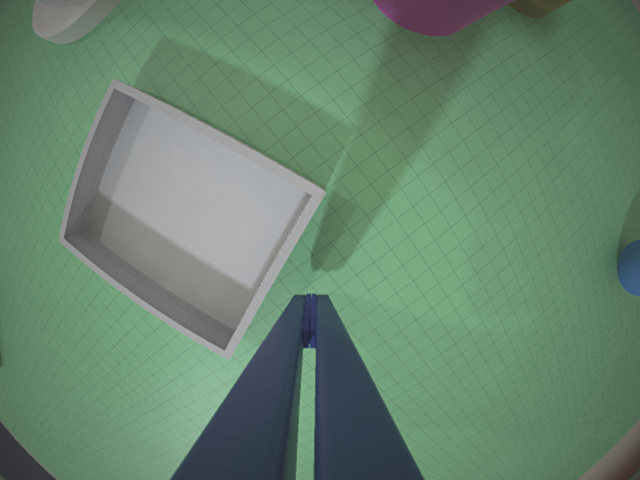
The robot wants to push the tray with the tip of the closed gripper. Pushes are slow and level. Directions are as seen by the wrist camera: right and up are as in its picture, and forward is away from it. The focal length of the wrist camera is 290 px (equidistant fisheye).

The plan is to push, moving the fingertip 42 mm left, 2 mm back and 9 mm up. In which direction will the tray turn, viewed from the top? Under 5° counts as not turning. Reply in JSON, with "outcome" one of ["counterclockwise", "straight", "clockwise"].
{"outcome": "clockwise"}
